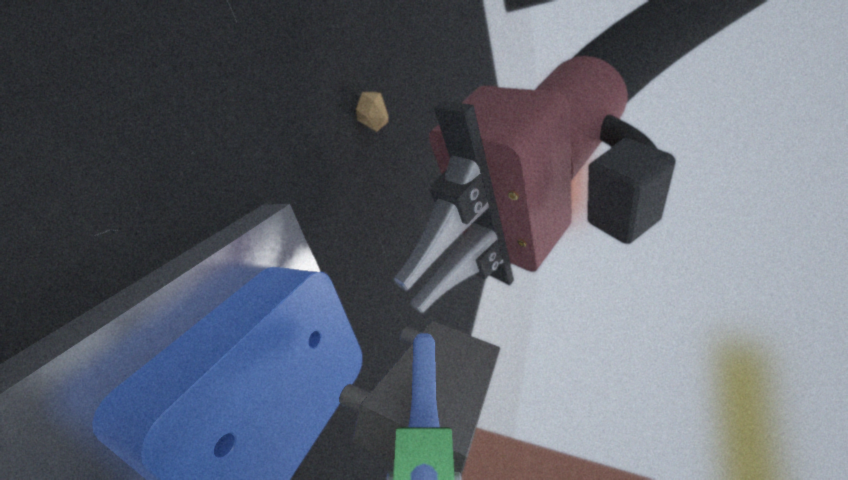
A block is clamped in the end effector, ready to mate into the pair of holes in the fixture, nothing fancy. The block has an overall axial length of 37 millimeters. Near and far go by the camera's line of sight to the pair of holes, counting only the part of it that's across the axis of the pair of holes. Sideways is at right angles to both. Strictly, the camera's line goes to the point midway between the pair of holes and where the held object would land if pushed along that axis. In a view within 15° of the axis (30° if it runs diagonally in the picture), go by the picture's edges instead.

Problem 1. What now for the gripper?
Swing the block's tail end 8.5° up in the image and 14.1° towards the camera, pivoting on its leading end. Twist it 24.0° counterclockwise, as seen from its tail end. Move the block 16 mm down in the image and 9 mm towards the camera. Then guide it straight in.

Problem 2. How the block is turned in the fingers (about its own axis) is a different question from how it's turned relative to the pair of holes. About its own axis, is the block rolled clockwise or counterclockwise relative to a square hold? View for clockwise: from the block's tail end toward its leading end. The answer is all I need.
Clockwise
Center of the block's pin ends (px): [377, 358]
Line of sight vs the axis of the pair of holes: 46.0°
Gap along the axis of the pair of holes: 30 mm
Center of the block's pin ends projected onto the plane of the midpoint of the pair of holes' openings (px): [312, 343]
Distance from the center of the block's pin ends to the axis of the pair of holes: 19 mm
